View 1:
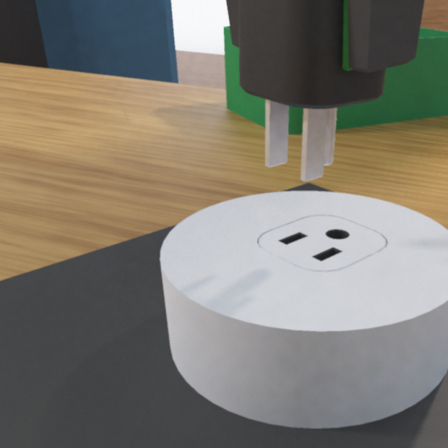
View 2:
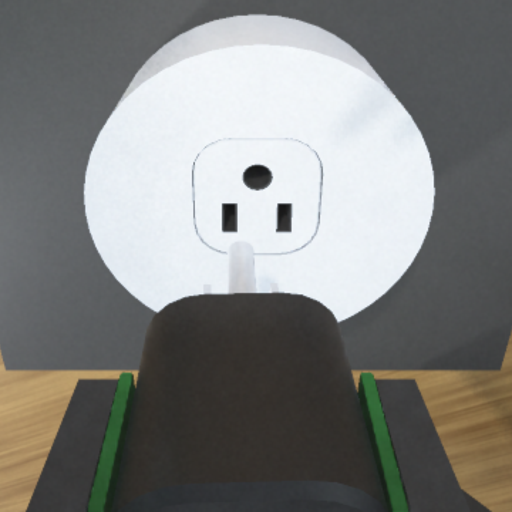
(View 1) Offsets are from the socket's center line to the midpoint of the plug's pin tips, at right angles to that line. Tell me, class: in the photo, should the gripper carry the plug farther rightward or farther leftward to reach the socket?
It should carry it farther rightward.
